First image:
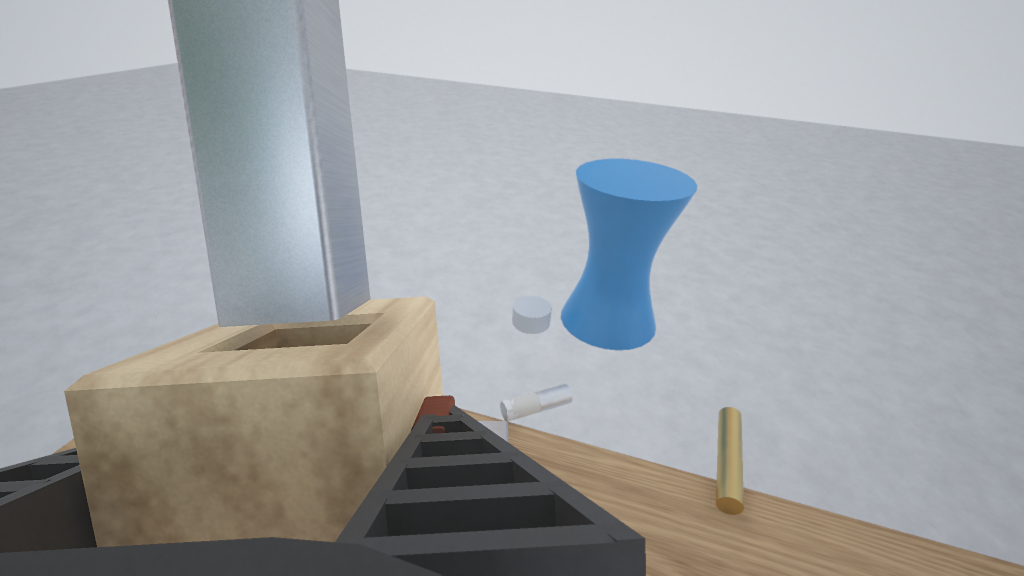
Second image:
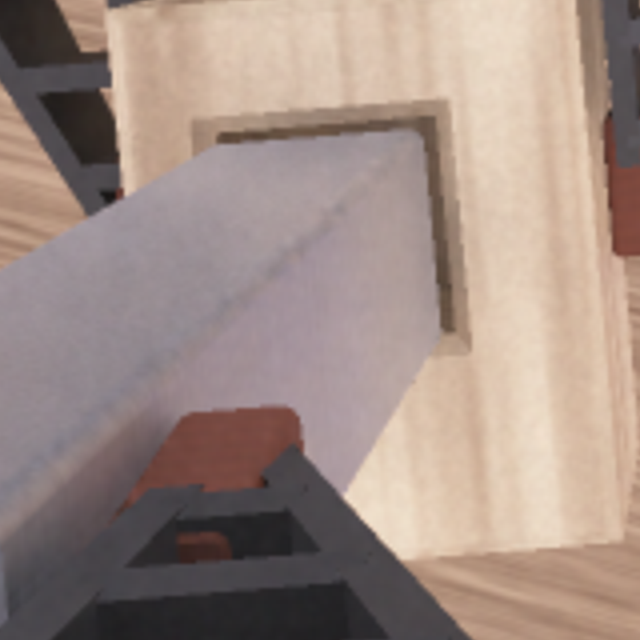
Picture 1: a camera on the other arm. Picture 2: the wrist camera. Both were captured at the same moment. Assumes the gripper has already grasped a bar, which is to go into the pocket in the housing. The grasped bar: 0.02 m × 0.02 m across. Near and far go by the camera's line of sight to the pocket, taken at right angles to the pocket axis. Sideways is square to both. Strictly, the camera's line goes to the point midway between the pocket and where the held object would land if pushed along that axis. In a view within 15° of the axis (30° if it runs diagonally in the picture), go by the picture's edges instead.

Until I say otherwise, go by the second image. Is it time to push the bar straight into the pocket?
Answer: Yes. It's lined up and straight, so push it straight in.
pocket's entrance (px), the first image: [303, 330]
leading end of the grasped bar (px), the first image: [302, 311]
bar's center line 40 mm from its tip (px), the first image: [272, 79]
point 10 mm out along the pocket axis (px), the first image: [296, 275]
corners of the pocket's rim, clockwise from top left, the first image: [214, 349], [274, 321], [374, 314], [340, 341]
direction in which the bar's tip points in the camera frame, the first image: [0.06, 0.99, 0.15]
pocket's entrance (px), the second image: [331, 237]
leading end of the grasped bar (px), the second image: [322, 246]
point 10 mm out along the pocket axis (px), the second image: [307, 260]
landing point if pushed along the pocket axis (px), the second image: [330, 239]
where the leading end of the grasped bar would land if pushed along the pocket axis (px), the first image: [304, 329]
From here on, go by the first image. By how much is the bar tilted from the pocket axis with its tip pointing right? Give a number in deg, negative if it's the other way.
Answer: 0.0
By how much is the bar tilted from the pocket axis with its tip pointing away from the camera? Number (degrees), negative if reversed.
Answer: -0.1
